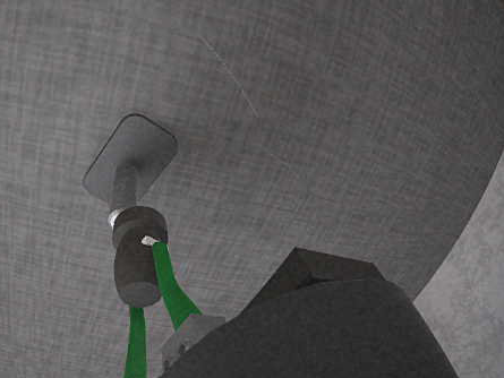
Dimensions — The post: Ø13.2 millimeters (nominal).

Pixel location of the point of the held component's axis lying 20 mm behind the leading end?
(140, 258)

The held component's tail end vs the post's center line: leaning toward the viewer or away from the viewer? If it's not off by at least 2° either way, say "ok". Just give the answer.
Away

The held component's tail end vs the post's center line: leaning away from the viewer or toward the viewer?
Away

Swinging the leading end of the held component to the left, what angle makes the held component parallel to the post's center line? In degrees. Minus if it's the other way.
-1

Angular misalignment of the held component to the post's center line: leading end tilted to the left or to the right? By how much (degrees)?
1° left

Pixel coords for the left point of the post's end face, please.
(110, 222)

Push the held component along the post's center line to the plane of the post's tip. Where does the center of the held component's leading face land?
(140, 223)

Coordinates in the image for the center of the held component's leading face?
(140, 226)

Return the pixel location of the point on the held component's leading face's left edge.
(113, 226)

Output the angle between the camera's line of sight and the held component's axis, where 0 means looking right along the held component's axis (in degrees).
40

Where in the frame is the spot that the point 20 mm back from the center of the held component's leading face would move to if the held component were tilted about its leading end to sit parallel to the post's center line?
(139, 256)

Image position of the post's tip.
(122, 222)

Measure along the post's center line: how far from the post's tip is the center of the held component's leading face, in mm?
2.6 mm

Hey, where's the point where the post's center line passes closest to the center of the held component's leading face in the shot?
(122, 226)
